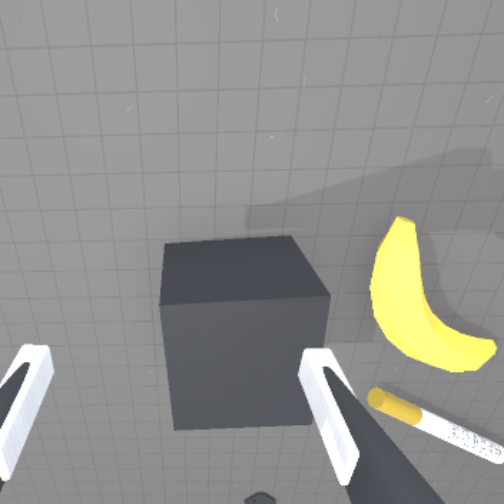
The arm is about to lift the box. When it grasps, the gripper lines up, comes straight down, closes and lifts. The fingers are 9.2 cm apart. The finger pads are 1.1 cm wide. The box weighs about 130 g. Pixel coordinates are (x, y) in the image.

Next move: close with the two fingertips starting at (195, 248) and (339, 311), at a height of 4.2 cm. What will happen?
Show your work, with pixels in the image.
Way in: clear.
The fingers overlap it by 2.8 cm from their tips.
They meet a corner or a slope.
That's too steep for friction to hold.
Answer: It slips out as the fingers close.
